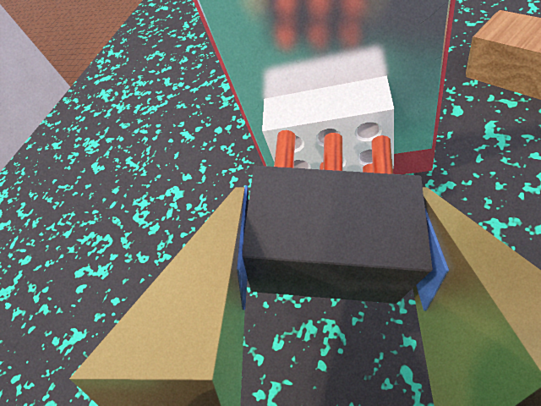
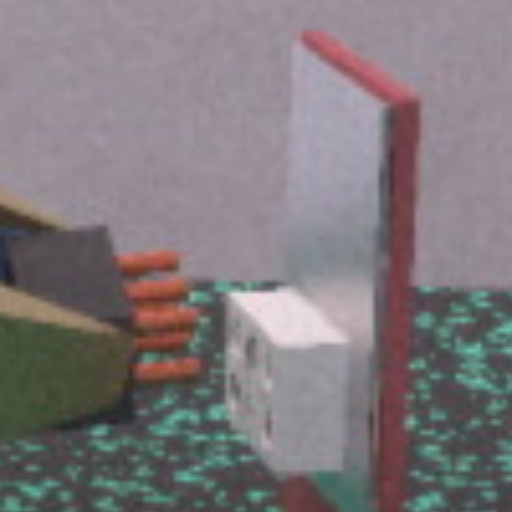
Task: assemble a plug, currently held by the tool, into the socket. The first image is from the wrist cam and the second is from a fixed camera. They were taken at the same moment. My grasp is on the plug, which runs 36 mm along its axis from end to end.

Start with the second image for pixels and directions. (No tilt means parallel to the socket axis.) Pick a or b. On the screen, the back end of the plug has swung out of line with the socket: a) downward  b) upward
a
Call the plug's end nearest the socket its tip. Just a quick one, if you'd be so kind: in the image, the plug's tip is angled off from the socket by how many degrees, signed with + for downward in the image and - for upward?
-3°
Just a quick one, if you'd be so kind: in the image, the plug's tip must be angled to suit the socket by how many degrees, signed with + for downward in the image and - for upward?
+3°
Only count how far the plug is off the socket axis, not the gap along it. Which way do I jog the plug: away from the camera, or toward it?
away
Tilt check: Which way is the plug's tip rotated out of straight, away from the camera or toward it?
The tip is rotated 6° toward the camera.
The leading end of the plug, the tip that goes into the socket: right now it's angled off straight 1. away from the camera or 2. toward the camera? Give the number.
2
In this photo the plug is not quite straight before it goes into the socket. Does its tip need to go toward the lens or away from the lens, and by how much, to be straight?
Away from the lens, 6°
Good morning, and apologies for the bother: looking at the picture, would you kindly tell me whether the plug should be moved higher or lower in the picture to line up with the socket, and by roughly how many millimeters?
Lower, by 14.4 mm
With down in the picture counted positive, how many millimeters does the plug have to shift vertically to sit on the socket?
14.4 mm
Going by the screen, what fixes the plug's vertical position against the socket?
Bring it lower
